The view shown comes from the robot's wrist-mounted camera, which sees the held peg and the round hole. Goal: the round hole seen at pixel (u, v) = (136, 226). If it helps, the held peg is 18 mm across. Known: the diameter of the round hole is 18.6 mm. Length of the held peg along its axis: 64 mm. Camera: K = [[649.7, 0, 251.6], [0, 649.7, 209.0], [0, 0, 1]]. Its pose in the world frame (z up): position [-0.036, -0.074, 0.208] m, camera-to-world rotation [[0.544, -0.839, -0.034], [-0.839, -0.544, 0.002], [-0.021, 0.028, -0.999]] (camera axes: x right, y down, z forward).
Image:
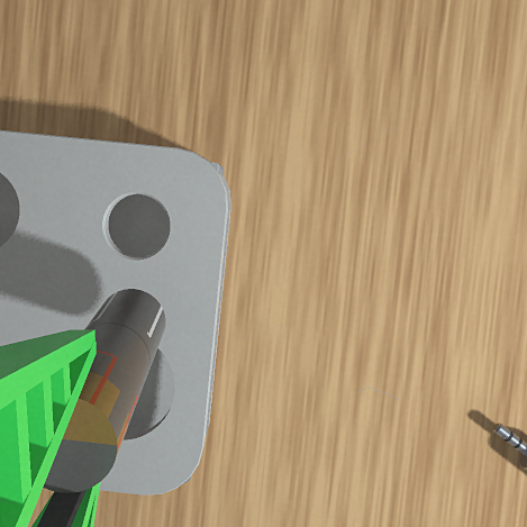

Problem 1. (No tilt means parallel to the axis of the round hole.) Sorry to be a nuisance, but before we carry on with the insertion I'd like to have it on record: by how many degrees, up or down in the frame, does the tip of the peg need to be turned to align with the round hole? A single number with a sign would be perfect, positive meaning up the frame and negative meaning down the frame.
-8°
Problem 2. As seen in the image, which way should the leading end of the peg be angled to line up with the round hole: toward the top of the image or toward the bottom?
bottom
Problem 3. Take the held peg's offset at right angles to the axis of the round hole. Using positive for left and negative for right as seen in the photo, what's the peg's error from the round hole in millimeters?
-1.6 mm
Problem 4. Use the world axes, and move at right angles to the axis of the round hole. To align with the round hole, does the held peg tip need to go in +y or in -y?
+y
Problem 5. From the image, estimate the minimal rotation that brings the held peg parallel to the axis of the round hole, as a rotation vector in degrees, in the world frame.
[-5, 6, 0]
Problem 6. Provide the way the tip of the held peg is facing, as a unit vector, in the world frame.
[0.11, 0.09, -0.99]
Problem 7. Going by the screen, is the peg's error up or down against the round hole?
The error is down on the screen.
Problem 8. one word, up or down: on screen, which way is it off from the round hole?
down
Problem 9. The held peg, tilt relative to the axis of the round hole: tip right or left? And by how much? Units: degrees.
1° left
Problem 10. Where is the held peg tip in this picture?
(132, 321)
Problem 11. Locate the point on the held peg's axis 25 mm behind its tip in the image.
(112, 357)
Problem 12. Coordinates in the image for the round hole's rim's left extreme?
(104, 226)
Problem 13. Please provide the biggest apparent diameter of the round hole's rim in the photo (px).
64
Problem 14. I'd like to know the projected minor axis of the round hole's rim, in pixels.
63
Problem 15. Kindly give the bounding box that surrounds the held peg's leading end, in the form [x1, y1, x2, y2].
[98, 288, 165, 352]
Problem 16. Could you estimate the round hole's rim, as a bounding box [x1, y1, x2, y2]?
[104, 194, 168, 257]
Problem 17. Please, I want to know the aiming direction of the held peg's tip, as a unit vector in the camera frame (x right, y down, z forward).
[0.00, -0.17, 0.99]
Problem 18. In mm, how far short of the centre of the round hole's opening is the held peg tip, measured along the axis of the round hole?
Unclear from nearly end-on: about 5 to 26 mm. A look from the side would settle it.
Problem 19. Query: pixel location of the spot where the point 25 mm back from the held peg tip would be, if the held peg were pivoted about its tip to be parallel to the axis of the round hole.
(110, 342)
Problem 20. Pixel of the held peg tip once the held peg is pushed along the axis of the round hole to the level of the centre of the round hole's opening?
(142, 311)
